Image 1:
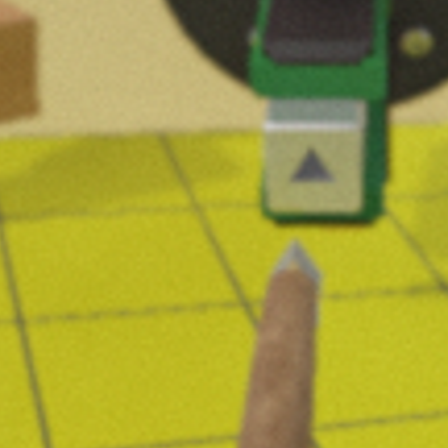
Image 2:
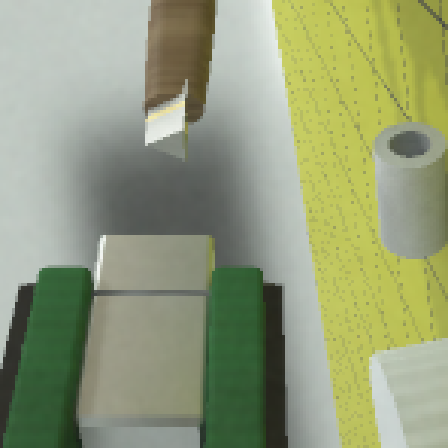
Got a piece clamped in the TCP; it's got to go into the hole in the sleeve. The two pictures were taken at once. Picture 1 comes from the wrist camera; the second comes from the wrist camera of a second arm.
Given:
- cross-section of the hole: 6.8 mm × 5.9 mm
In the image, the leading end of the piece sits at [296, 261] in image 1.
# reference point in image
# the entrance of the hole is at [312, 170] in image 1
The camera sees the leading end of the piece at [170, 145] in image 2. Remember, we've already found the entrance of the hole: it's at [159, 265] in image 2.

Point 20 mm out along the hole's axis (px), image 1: [303, 259]
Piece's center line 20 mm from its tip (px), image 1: [284, 369]
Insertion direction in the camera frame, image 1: [0.02, -0.63, 0.78]
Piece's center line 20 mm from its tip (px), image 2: [179, 53]
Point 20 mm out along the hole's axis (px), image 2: [170, 150]
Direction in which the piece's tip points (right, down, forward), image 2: [0.00, 0.64, -0.77]
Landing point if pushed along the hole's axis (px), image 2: [160, 261]
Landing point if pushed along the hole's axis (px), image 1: [306, 171]
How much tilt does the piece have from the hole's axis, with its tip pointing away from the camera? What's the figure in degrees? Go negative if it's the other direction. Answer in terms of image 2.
0
